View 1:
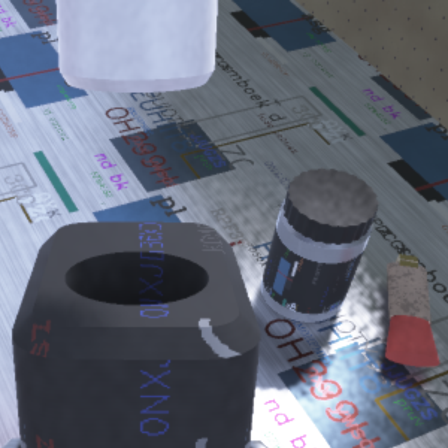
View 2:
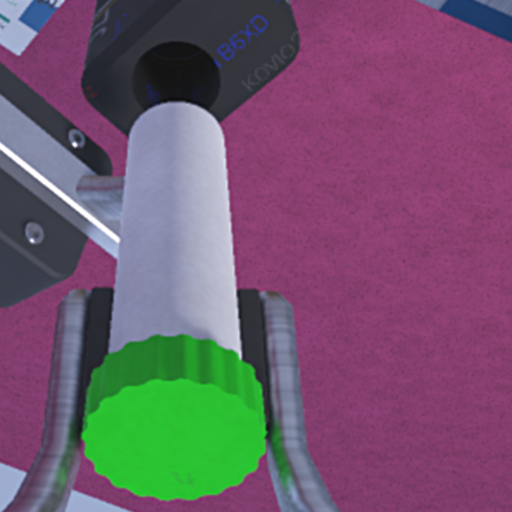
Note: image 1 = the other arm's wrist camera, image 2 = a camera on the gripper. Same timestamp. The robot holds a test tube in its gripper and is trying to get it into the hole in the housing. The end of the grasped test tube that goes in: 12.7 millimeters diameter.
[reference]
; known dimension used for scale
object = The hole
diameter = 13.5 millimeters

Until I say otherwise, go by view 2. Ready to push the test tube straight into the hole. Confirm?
Yes. It's lined up and straight, so push it straight in.
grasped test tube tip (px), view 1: (136, 81)
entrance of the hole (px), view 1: (136, 276)
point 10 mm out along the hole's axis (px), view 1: (137, 169)
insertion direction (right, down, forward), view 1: [0.00, 0.88, 0.47]
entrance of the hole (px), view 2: (176, 82)
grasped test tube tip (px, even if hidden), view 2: (176, 140)
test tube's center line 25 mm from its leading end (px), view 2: (175, 255)
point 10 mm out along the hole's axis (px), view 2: (176, 115)
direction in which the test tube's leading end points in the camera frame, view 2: [0.03, -0.58, 0.81]
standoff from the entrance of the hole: 17.3 mm
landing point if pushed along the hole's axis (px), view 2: (176, 82)
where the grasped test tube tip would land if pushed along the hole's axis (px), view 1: (135, 275)
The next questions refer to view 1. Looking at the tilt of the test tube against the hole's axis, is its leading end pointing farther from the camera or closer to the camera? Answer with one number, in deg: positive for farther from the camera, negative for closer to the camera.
0
